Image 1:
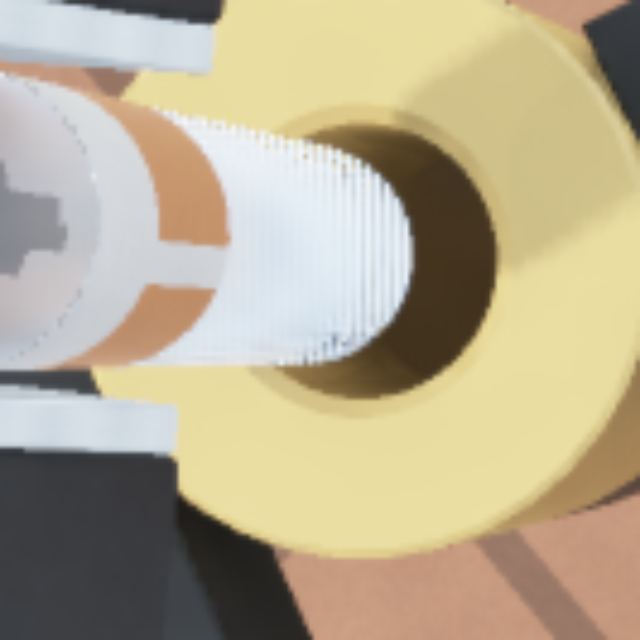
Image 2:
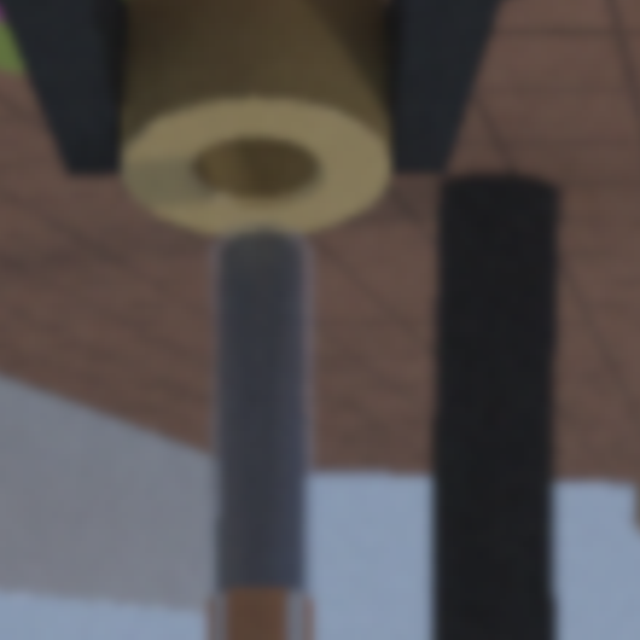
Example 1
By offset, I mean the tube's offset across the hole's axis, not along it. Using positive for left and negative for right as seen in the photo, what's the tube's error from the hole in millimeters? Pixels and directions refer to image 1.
+0.8 mm
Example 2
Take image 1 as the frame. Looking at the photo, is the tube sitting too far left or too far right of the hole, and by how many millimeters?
Too far left, 0.8 mm
